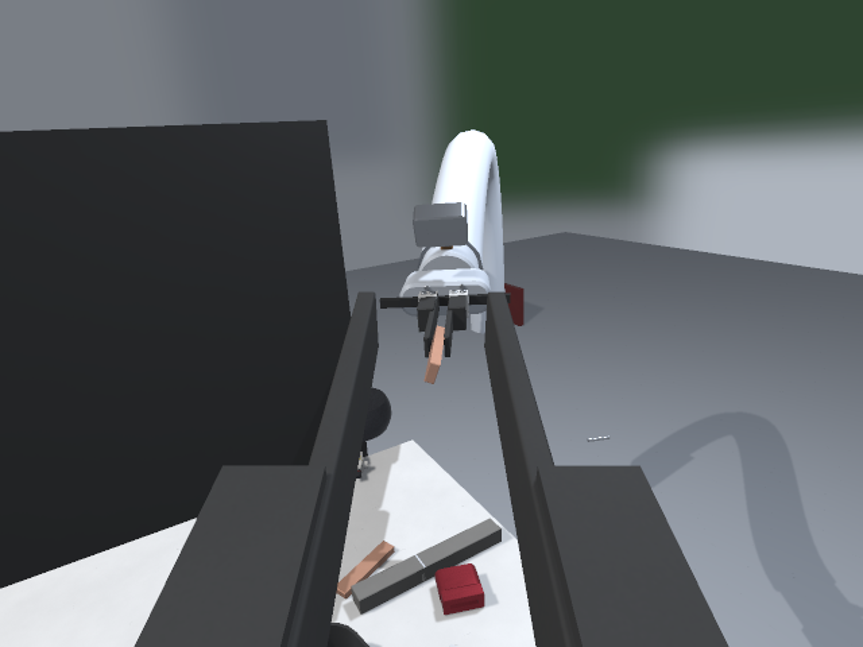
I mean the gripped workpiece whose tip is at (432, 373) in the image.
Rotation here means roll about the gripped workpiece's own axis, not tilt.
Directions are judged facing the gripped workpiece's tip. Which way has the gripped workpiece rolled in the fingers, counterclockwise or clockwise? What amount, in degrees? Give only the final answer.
Clockwise, 20°
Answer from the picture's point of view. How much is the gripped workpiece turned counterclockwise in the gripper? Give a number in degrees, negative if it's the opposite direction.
-20
